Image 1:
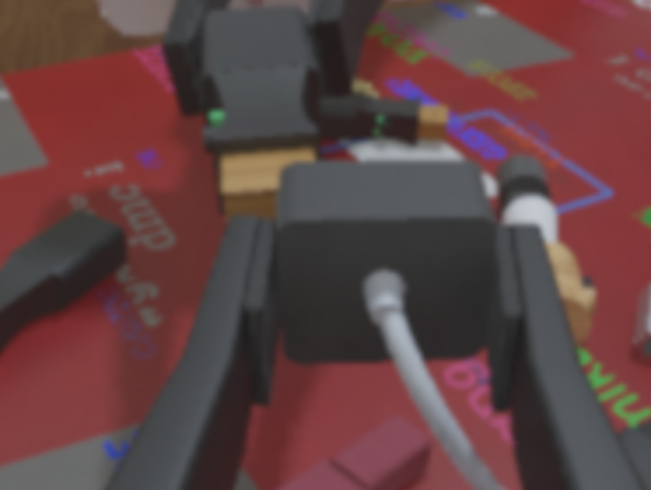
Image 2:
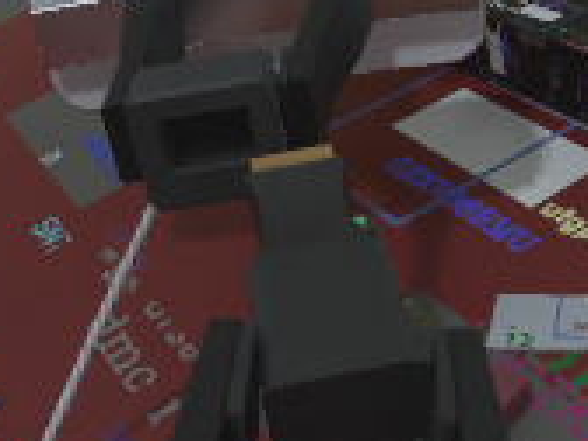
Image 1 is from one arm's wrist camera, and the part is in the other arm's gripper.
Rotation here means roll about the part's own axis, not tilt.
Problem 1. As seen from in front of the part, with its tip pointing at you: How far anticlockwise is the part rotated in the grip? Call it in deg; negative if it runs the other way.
-9

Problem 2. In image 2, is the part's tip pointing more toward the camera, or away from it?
Away

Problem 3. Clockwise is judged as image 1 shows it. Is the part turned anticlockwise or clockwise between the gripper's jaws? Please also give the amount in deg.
9 degrees clockwise

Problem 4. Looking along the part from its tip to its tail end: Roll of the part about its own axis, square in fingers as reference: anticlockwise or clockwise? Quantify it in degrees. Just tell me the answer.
9 degrees clockwise

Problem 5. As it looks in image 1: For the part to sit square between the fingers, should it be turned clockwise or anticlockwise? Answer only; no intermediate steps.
Anticlockwise

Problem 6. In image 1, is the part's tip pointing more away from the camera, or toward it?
Toward
